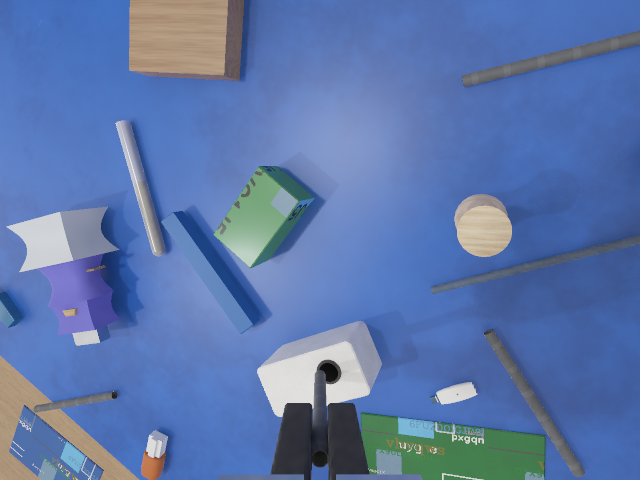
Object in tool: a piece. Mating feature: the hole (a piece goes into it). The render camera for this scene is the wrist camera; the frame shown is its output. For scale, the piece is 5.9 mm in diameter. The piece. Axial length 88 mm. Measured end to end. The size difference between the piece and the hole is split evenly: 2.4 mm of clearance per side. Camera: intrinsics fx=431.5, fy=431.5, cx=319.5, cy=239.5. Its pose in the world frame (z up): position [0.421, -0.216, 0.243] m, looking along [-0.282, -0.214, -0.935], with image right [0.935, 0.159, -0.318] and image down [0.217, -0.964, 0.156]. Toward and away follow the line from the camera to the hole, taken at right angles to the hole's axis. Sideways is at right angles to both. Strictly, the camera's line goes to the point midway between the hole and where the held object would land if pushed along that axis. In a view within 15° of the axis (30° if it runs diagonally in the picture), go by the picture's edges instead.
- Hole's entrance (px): [328, 372]
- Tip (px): [320, 375]
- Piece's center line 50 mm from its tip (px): [320, 412]
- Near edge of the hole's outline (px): [333, 365]
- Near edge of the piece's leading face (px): [322, 370]
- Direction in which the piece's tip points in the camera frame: [0.00, 0.00, 1.00]
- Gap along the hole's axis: 1.8 mm
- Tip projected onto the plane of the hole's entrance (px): [321, 374]

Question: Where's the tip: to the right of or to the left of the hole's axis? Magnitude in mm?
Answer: Left, 2.8 mm

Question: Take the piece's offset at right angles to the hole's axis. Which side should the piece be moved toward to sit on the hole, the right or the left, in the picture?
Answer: right

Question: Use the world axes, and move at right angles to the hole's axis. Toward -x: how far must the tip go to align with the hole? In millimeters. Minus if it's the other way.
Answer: -3.9

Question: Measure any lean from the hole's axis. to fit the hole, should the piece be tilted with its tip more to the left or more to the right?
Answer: right

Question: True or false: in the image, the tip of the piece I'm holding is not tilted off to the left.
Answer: False

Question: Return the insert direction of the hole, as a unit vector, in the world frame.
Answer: [0.00, 0.00, -1.00]

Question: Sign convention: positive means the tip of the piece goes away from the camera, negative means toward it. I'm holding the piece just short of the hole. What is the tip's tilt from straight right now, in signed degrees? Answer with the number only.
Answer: 18

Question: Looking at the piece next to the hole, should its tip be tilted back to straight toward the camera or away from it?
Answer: Its tip should be tilted back toward the camera.

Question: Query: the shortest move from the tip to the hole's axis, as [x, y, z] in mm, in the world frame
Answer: [3.9, 2.3, 0.0]

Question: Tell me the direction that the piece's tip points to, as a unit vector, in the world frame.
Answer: [-0.28, -0.21, -0.94]

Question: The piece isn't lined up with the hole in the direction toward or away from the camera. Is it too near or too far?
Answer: Too far

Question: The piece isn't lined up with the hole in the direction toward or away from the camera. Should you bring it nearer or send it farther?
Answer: Nearer
